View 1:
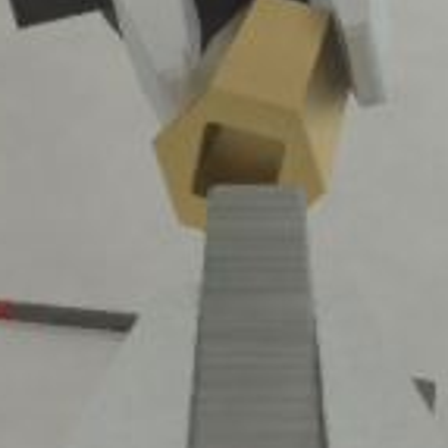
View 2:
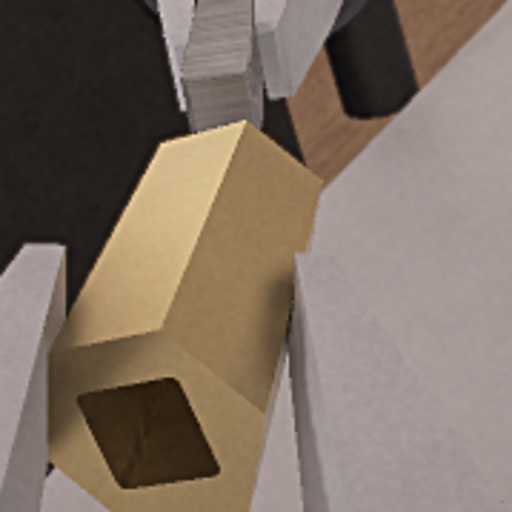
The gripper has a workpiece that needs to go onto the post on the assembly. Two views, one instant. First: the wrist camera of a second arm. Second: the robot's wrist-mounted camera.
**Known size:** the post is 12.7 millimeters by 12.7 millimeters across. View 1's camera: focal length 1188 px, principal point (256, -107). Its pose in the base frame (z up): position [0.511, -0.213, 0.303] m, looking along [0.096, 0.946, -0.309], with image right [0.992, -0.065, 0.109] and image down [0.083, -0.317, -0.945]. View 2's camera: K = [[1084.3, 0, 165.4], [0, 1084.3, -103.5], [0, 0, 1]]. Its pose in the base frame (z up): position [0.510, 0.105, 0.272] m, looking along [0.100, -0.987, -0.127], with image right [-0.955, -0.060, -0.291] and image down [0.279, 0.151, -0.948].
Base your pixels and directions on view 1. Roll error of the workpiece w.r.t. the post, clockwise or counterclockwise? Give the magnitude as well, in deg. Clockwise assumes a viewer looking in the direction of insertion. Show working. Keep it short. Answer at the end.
Across its leading end, its midline runs from (156, 145) to (320, 191)
Matched to the post, that would run from (154, 162) to (322, 174)
So it's rolled about 12° counterclockwise
So: counterclockwise, 12°

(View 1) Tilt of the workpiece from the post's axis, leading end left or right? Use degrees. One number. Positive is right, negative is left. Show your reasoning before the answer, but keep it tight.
Leading end at (237, 168)
30 mm back along its center line: (267, 94)
If it were straight, that would be at (240, 92)
The difference has a component of 27.1 px right
At about 5.53 px/mm, that's 27.1 / 5.53 = 4.9 mm
Its rear end leans asin(4.9 / 30) = 9° that way, so its leading end points left
So: -9

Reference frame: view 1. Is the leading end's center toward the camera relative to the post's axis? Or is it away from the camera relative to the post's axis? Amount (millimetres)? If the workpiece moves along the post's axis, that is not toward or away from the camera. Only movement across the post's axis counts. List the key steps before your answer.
View 1: leading end at (237, 168), post at (256, 224)
View 2: leading end at (235, 201), post at (220, 103)
Let g be the gap along the axis, d the offset away from view 1's camera, and s the offset to the right in view 1
s ≈ -2.9 mm
In view 1 it looks 8.4 mm out along the axis: 0.48 g - 0.88 d - 0.02 s = 8.4
In view 2 it looks 14.1 mm out along the axis: 0.43 g + 0.86 d + 0.29 s = 14.1
Solving: g = 25.7 mm, d = 4.5 mm
So: away, 4.5 mm
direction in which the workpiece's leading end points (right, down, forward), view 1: [-0.16, 0.22, -0.96]
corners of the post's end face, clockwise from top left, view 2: (184, 80), (245, 71), (255, 127), (196, 135)
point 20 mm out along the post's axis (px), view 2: (213, 159)
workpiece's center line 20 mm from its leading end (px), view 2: (205, 281)
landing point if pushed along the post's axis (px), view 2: (242, 125)
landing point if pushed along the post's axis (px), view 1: (234, 254)

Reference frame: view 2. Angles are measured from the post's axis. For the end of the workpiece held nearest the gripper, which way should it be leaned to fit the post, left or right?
right

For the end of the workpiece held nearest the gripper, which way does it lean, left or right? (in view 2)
left

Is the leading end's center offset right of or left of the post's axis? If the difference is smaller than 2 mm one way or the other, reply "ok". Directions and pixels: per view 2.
right

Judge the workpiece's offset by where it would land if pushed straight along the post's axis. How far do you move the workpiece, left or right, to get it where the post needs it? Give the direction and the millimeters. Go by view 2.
4.1 mm left

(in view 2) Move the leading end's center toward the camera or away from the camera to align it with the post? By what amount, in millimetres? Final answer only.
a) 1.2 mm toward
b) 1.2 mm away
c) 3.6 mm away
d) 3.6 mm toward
d

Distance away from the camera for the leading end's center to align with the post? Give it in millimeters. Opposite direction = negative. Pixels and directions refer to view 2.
-3.6
